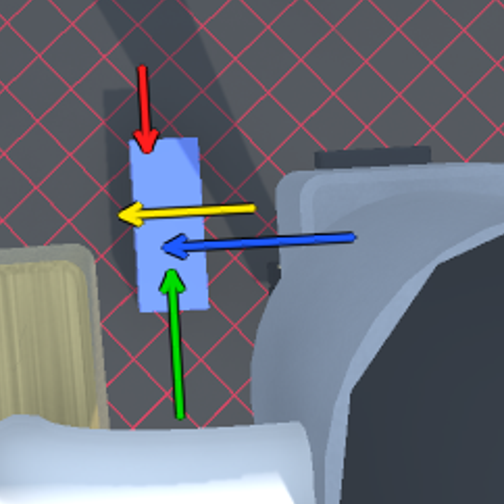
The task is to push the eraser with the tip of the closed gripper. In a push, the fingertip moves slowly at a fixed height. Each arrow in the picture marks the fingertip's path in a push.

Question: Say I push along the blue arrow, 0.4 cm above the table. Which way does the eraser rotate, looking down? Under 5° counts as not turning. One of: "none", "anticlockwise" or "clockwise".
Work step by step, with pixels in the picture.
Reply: The push goes from (351, 237) to (167, 247).
In the picture, it goes mostly left.
The center of mass is at (167, 222).
The push's line passes below the center of mass.
Pushing left, below the center of mass, turns it clockwise.
Answer: clockwise
